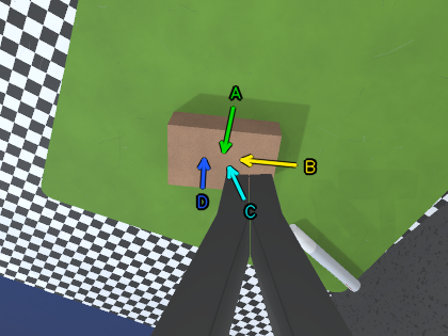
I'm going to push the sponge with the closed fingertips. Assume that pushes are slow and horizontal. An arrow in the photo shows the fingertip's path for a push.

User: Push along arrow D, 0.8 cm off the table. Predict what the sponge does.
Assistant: It slides, and turns clockwise by about 15° (seen from above).
